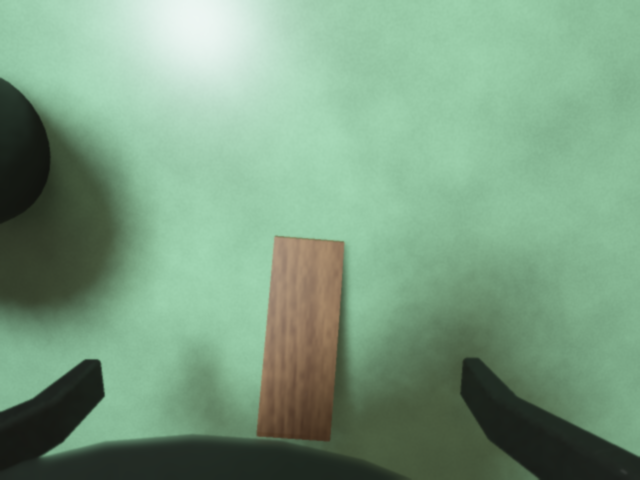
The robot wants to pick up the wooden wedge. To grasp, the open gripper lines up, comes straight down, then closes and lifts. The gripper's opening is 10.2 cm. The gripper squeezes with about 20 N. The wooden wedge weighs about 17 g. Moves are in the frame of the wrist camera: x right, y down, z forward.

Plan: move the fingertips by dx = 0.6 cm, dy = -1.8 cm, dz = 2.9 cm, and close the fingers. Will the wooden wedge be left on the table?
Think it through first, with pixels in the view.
Open fingertips: (164, 298) and (449, 298)
Their height above the table: 1.9 cm
Way in: clear.
Between the pads: nothing. They close 0.8 cm short of it.
Answer: Yes

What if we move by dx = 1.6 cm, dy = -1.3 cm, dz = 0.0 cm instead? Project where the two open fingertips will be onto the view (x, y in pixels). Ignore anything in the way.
(160, 333) and (518, 332)

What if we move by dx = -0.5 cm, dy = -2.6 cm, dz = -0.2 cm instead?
(82, 287) and (446, 286)
